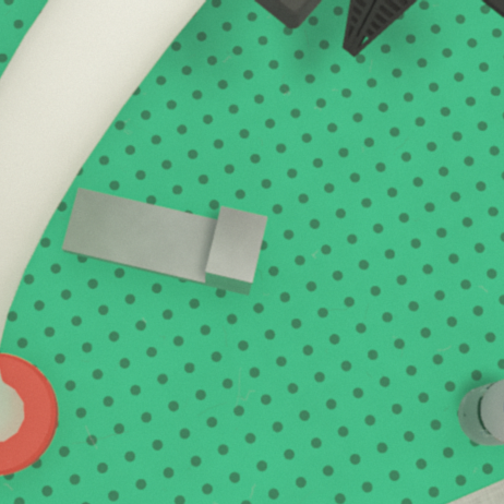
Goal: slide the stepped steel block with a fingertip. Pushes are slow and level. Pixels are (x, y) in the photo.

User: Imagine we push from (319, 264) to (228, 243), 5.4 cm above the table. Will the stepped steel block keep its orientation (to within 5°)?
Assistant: Yes.

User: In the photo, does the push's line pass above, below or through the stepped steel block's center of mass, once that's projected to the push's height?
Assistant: Through it

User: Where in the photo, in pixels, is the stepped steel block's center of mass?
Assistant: (196, 245)

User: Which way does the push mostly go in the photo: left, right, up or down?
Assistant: left
